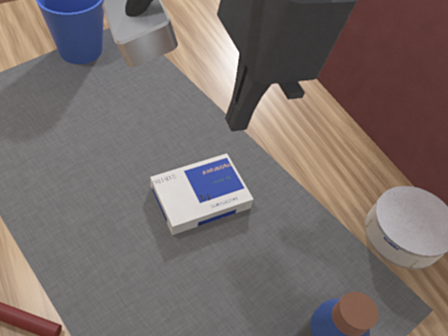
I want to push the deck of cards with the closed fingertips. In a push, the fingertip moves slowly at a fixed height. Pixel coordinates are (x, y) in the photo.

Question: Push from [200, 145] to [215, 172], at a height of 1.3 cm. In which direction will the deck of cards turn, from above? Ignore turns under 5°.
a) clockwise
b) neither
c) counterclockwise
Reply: a
